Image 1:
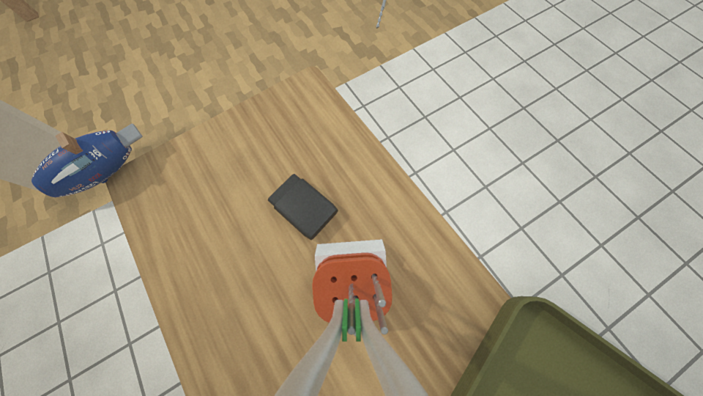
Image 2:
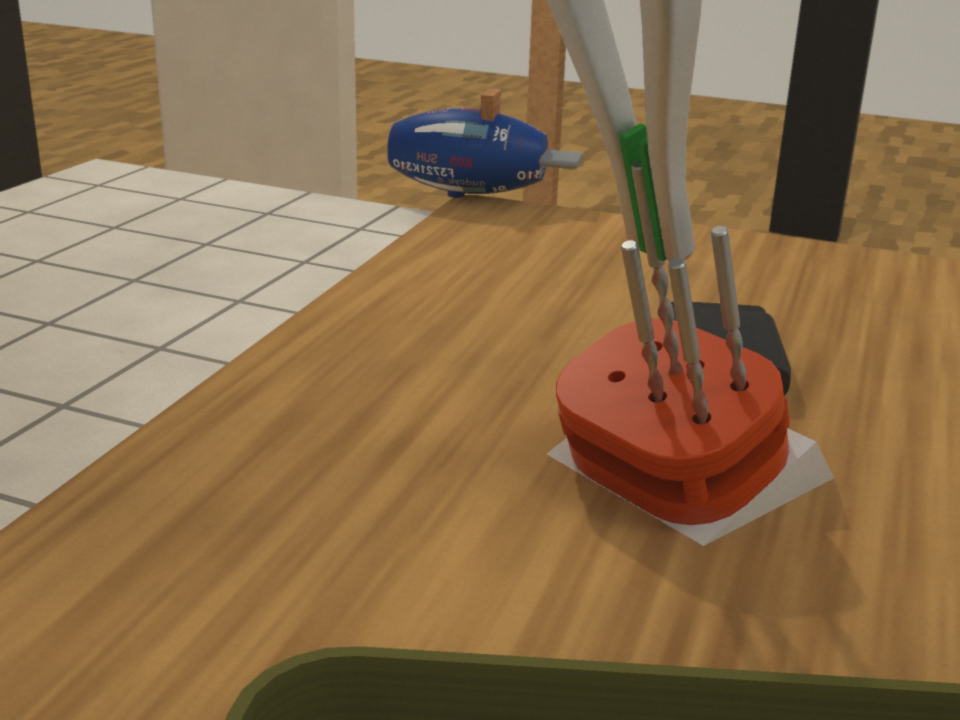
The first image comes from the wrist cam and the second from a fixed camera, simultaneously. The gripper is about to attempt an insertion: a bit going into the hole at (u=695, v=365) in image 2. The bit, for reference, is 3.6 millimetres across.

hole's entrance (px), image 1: [354, 278]
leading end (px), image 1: [351, 285]
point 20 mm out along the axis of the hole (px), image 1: [354, 289]
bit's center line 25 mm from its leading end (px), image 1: [351, 301]
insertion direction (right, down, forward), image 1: [0.00, 0.00, 1.00]
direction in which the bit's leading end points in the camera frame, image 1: [0.00, 0.00, 1.00]
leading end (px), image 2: [675, 372]
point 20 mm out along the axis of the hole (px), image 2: [684, 297]
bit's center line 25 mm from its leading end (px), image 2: [660, 286]
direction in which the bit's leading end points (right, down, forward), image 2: [0.23, 0.77, 0.60]
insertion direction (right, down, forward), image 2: [0.23, 0.77, 0.60]
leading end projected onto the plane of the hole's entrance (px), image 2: [675, 372]
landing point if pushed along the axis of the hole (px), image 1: [351, 285]
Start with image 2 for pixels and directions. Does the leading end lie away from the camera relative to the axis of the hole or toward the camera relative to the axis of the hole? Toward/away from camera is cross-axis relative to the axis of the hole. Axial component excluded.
toward
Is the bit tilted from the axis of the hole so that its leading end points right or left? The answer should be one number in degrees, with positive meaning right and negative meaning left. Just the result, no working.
0.0
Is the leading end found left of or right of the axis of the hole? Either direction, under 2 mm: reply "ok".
left
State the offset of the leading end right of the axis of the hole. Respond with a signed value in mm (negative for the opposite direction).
-4.8
